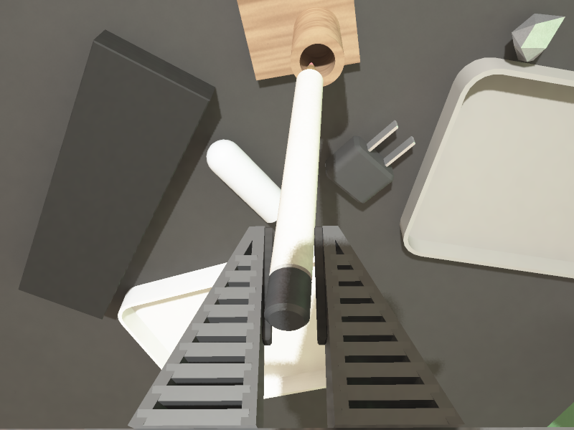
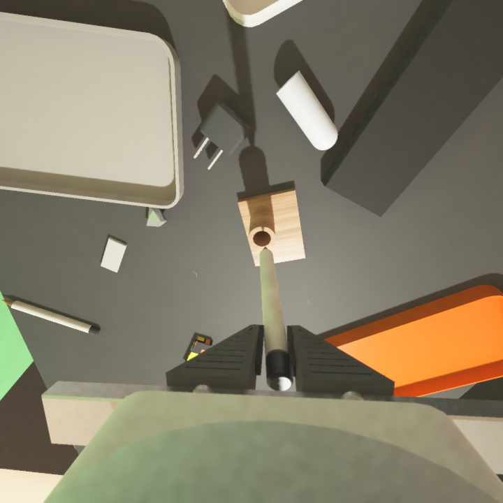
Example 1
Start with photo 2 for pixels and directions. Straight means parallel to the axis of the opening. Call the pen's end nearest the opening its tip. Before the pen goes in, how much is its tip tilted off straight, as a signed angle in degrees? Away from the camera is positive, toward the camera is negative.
+6°

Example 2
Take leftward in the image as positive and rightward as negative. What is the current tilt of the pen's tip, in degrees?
2°

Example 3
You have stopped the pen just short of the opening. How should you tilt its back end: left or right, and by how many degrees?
Left, 2°

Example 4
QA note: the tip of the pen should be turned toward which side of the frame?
Right

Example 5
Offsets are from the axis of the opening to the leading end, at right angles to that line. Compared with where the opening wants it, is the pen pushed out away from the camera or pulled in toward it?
Pushed out

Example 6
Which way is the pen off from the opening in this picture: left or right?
right
